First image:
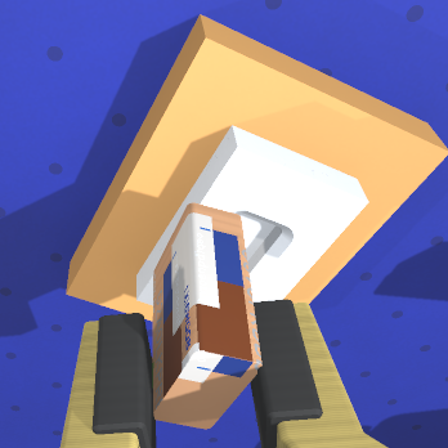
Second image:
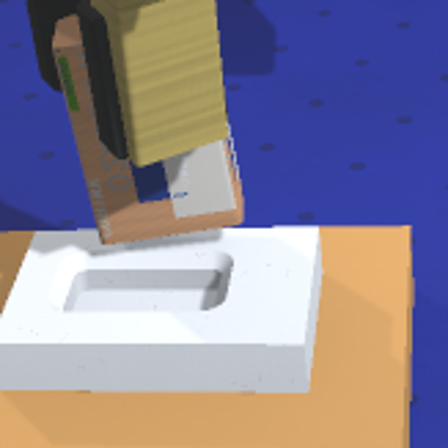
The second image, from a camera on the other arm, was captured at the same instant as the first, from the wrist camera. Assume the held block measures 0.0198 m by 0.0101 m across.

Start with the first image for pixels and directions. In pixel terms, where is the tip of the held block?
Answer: (195, 246)
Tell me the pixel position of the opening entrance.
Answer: (234, 263)
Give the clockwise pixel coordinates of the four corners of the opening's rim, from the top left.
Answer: (237, 216), (287, 235), (231, 304), (185, 288)
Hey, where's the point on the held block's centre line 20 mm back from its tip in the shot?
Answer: (200, 336)
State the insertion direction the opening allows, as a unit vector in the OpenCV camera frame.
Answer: [0.00, -0.63, 0.77]
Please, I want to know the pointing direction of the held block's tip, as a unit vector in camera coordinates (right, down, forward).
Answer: [0.03, -0.69, 0.72]
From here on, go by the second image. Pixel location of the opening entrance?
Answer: (140, 280)
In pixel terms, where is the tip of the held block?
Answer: (172, 216)
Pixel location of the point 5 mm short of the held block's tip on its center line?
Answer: (165, 185)
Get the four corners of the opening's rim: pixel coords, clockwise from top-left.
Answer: (74, 259), (221, 257), (211, 303), (58, 303)
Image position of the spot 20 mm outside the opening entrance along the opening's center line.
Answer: (122, 150)
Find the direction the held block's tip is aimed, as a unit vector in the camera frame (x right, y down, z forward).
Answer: [0.21, 0.88, 0.43]
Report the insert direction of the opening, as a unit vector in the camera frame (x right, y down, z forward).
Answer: [0.13, 0.89, 0.45]
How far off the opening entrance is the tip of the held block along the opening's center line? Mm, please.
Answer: 3.5 mm
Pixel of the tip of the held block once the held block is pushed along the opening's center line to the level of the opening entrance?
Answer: (175, 237)
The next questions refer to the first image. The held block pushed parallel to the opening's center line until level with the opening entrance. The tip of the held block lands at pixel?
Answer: (193, 234)
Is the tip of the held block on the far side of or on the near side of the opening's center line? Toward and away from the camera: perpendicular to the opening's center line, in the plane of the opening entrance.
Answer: Near side
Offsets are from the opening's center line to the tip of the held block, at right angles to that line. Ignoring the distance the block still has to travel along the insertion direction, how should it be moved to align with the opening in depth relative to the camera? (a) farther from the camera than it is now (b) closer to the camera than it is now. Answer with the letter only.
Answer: a
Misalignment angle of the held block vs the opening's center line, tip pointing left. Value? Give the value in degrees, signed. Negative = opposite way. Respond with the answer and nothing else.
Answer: -3
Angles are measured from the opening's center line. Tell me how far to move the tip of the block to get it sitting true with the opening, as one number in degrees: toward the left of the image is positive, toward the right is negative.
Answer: 3°
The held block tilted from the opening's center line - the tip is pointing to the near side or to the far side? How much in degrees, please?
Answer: 4° to the near side
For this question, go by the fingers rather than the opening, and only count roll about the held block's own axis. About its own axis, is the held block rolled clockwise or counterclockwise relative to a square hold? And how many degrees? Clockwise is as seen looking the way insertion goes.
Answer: 25° clockwise
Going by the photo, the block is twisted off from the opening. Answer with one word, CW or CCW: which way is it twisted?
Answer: CCW
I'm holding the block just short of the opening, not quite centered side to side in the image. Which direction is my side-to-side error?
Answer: Leftward.
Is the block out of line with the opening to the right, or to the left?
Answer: left
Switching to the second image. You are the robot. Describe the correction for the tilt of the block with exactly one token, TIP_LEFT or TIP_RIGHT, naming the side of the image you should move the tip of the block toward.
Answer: TIP_LEFT
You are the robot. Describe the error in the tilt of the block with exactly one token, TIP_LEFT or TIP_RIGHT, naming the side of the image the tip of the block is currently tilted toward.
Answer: TIP_RIGHT
